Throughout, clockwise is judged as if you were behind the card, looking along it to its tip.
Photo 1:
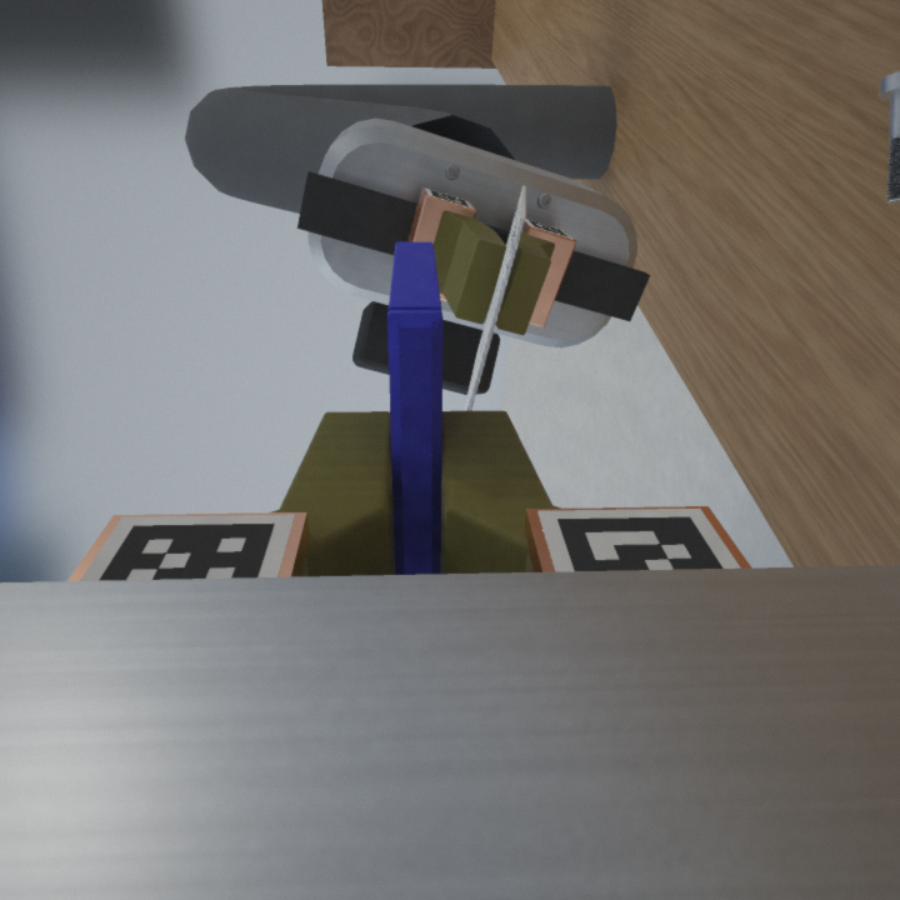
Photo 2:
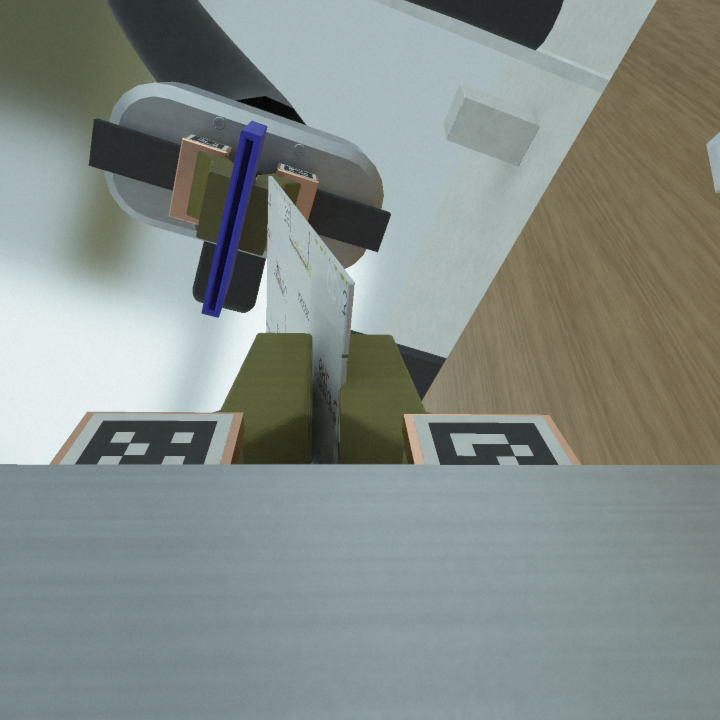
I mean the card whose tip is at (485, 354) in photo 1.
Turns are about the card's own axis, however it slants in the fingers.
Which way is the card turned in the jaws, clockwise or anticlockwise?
clockwise

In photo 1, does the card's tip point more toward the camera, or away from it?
toward
